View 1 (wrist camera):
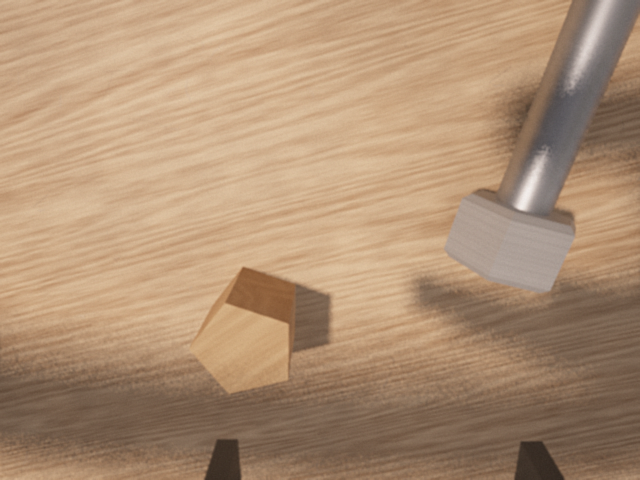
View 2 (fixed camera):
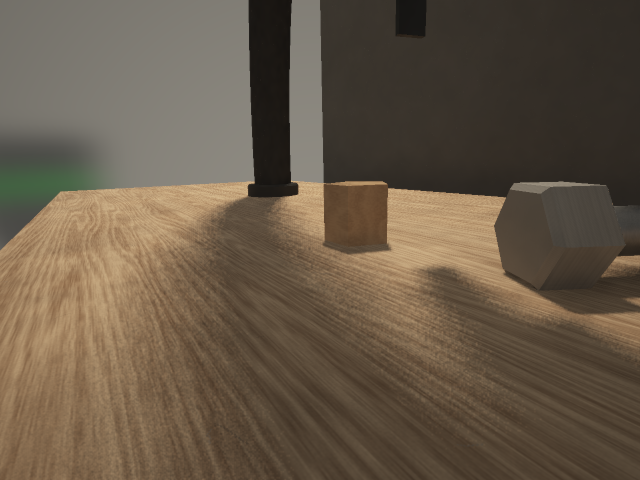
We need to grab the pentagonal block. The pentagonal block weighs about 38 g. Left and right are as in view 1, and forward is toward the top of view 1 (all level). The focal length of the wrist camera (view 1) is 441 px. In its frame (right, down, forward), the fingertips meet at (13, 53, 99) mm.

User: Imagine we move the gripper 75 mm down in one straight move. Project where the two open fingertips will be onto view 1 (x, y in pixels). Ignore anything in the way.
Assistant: (278, 313) and (437, 313)

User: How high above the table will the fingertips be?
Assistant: 63 mm

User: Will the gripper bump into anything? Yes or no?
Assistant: No

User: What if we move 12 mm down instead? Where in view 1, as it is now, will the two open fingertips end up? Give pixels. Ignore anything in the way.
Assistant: (250, 435) and (495, 437)

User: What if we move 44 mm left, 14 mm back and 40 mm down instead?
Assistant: (132, 402) and (320, 403)
